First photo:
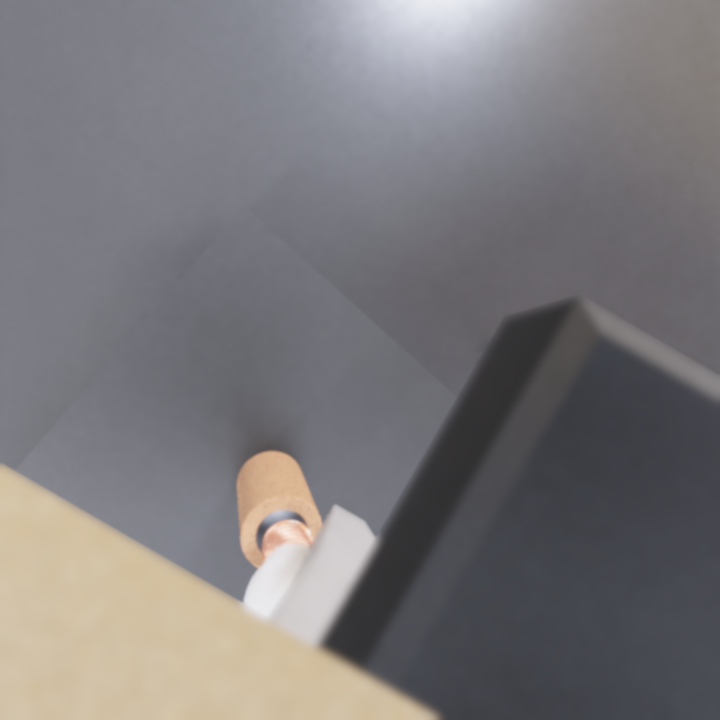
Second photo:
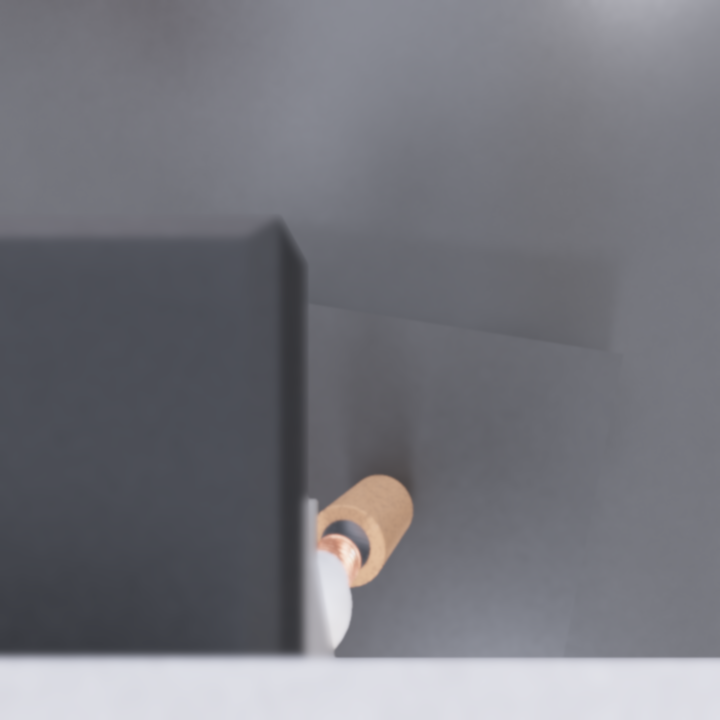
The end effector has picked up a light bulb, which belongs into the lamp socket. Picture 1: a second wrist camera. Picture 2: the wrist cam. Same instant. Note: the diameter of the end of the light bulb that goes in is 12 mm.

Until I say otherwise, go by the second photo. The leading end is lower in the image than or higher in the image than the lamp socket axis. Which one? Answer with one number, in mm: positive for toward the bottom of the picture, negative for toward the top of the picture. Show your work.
Leading end at (337, 559), lamp socket at (345, 546)
Gap along the axis ≈ 6.0 mm
Pushed straight in, it lands at (345, 550)
Its miss has a component of 4.4 px toward the bottom of the picture
Scale that way ≈ 4.05 px/mm
Offset = 4.4 / 4.05 = 1.1 mm
=> 1.1
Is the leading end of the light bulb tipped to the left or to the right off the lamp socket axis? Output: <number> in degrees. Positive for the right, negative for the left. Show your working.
Leading end at (337, 559)
10 mm back along its center line: (323, 575)
If it were straight, that would be at (322, 575)
The difference has a component of 1.8 px to the right
At about 4.35 px/mm, that's 1.8 / 4.35 = 0.4 mm
Its tail end leans asin(0.4 / 10) = 2° that way, so its leading end points to the left
=> -2
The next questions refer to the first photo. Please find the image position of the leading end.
(287, 542)
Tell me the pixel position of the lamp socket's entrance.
(282, 535)
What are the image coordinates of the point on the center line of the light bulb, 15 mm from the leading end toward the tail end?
(292, 577)
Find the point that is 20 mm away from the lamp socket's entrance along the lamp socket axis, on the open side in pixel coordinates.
(292, 579)
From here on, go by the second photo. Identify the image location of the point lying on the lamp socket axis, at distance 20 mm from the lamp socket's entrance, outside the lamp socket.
(315, 578)
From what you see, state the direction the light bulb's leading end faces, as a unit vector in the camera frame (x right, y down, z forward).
[0.25, 0.01, 0.97]
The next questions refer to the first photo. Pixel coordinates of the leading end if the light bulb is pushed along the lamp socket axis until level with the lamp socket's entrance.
(284, 531)
